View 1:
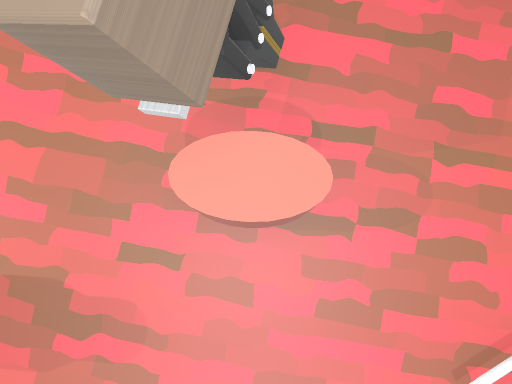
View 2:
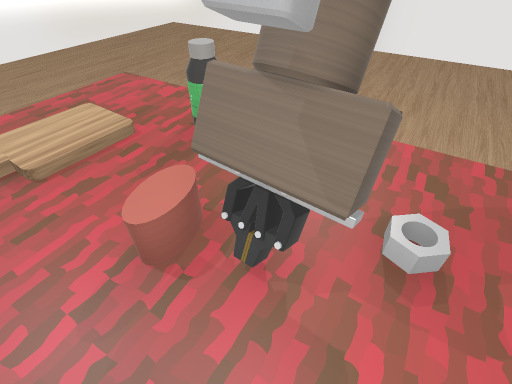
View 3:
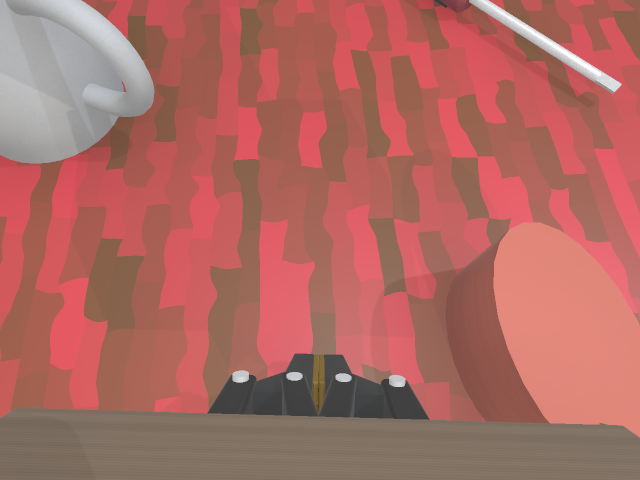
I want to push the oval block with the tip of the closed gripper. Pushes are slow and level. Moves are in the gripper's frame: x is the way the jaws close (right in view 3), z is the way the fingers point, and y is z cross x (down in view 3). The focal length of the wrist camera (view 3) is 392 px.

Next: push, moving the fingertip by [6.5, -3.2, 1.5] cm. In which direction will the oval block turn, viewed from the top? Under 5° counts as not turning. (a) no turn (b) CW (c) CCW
b

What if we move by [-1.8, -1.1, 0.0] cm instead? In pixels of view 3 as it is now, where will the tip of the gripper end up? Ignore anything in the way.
[267, 351]

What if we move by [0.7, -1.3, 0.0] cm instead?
[339, 347]
